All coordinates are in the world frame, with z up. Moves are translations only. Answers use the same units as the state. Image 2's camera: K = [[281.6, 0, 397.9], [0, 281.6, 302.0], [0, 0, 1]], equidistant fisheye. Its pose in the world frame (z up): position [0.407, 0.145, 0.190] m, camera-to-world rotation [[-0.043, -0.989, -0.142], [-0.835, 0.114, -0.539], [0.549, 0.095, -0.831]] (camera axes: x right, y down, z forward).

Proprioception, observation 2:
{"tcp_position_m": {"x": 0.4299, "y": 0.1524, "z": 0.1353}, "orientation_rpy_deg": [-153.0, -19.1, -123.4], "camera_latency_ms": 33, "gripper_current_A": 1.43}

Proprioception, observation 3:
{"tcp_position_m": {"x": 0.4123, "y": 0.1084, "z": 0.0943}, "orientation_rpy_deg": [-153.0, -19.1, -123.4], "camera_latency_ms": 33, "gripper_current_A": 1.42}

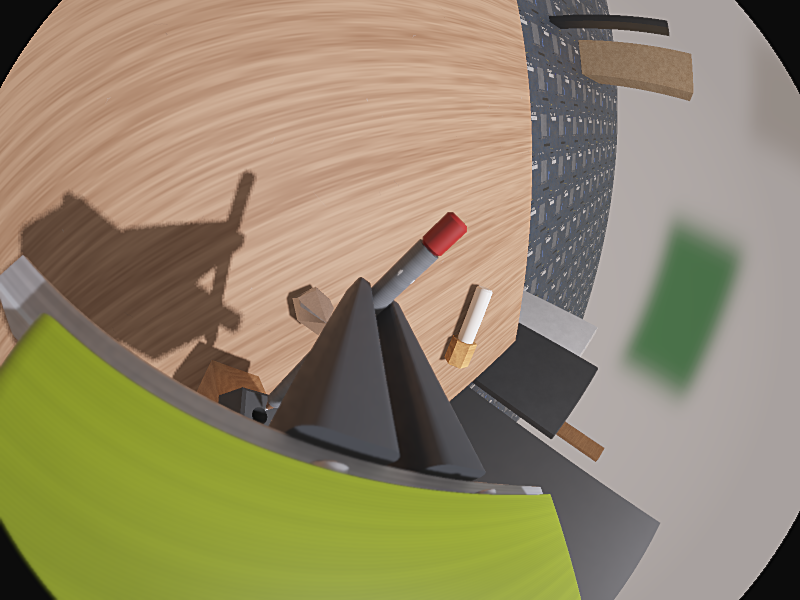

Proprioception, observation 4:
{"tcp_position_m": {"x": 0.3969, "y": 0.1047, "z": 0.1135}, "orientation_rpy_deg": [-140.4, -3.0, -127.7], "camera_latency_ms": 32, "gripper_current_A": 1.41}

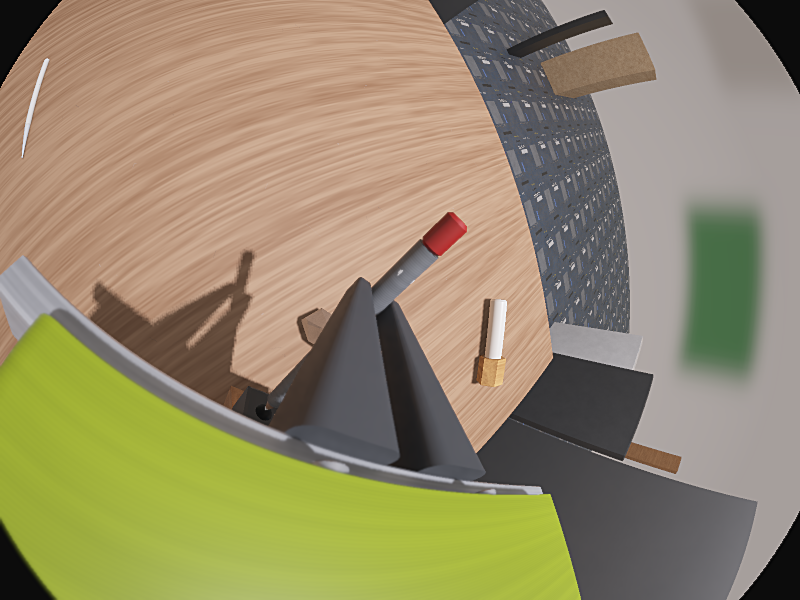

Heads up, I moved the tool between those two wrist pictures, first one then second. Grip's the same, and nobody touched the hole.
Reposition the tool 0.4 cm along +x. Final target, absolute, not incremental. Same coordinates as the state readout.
{"x": 0.4009, "y": 0.1047, "z": 0.1135}
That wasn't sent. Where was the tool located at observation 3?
{"x": 0.4123, "y": 0.1084, "z": 0.0943}
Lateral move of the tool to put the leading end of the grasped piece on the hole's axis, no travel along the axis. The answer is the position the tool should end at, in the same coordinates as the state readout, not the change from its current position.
{"x": 0.3966, "y": 0.1049, "z": 0.1140}
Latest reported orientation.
[-140.4, -3.0, -127.7]
